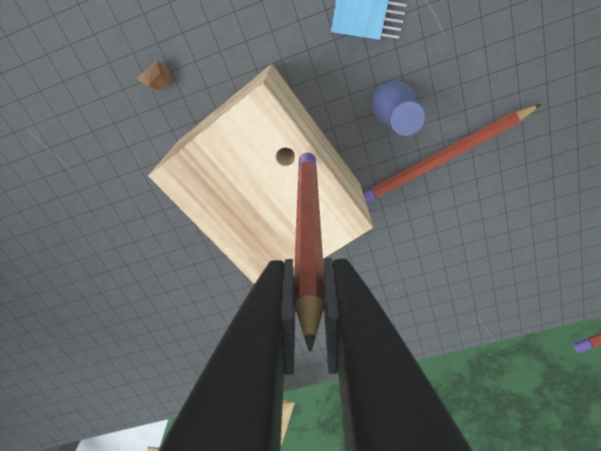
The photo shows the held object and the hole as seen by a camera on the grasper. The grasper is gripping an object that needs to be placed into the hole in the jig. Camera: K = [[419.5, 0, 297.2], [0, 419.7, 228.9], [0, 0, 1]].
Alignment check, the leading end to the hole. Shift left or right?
Left
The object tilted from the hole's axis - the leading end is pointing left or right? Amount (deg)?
Right, 0.3 degrees
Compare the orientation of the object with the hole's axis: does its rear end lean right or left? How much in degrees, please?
Left, 0.3 degrees
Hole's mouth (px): (285, 157)
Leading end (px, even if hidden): (307, 160)
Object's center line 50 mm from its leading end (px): (308, 214)
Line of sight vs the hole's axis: 19.0 degrees
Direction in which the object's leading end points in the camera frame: [0.02, -0.48, 0.87]
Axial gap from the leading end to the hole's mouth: 6 mm
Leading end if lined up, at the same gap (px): (285, 161)
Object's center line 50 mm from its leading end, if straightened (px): (309, 213)
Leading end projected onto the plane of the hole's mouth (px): (307, 155)
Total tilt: 0.4 degrees
